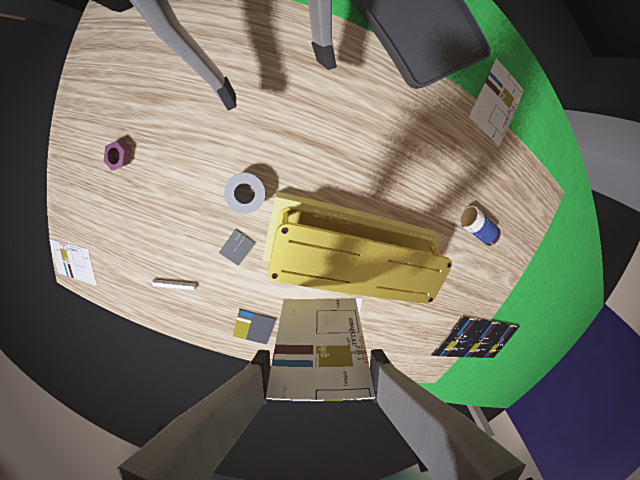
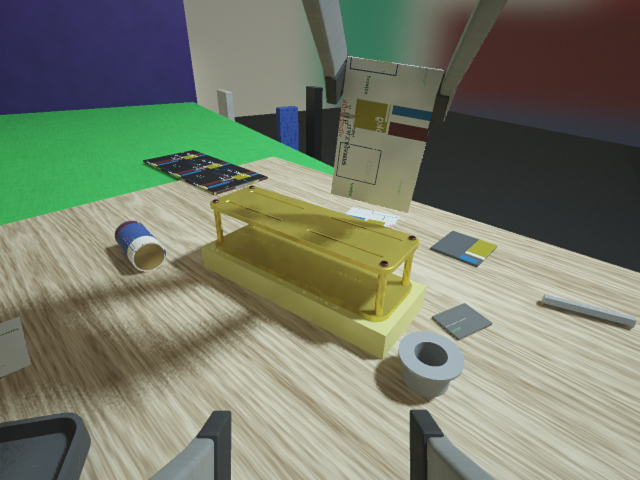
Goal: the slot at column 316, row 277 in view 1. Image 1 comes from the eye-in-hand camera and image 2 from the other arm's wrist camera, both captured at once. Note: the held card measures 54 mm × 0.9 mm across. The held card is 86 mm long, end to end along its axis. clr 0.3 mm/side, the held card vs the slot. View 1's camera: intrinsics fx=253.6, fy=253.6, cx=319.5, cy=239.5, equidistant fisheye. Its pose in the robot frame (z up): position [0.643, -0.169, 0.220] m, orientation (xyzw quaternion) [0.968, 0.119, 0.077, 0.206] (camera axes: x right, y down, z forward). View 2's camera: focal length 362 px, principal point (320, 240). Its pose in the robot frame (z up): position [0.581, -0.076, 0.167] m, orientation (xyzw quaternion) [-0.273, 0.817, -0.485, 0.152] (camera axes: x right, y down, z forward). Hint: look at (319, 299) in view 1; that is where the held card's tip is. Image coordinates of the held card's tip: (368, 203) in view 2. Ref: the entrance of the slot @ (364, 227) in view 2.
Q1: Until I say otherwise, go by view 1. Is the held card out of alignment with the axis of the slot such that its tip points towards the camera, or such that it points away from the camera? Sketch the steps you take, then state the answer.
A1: Tip at (319, 299)
50 mm back along its center line: (320, 348)
If it were straight, that would be at (328, 349)
The difference has a component of 2.0 px towards the camera
At about 1.06 px/mm, that's 2.0 / 1.06 = 1.9 mm
Its rear end leans asin(1.9 / 50) = 2° that way, so its tip points away from the camera
Answer: away
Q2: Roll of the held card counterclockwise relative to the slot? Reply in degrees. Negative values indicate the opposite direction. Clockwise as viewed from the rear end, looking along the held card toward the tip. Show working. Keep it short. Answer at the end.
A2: Across its tip, its midline runs from (285, 298) to (353, 298)
Matched to the slot, that would run from (286, 291) to (352, 305)
So it's rolled about 15° counterclockwise
Answer: +15
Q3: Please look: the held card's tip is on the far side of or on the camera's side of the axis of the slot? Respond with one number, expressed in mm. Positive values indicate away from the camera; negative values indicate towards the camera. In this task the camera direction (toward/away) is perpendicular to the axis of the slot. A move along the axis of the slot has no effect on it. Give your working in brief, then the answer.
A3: View 1: tip at (319, 299), slot at (316, 277)
View 2: tip at (368, 203), slot at (364, 227)
Let g be the gap along the axis, d the offset away from view 1's camera, and s the offset to the right in view 1
s ≈ -0.5 mm
In view 1 it looks 16.4 mm out along the axis: 0.55 g + 0.83 d = 16.4
In view 2 it looks 16.8 mm out along the axis: 0.89 g + 0.45 d + 0.04 s = 16.8
Solving: g = 13.4 mm, d = 10.9 mm
Answer: +10.9
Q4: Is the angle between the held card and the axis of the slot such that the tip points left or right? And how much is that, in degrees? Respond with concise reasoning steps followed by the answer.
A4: Tip at (319, 299)
50 mm back along its center line: (320, 348)
If it were straight, that would be at (328, 349)
The difference has a component of 7.8 px left
At about 1.7 px/mm, that's 7.8 / 1.7 = 4.6 mm
Its rear end leans asin(4.6 / 50) = 5° that way, so its tip points right
Answer: right, 5°
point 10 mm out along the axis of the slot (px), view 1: (318, 284)
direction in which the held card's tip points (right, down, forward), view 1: [0.00, -0.40, 0.92]
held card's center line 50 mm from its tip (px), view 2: (382, 128)
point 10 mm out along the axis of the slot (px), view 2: (365, 214)
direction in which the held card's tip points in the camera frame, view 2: [-0.10, 0.84, 0.53]
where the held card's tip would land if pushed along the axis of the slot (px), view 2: (366, 220)
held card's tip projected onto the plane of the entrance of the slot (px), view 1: (318, 288)
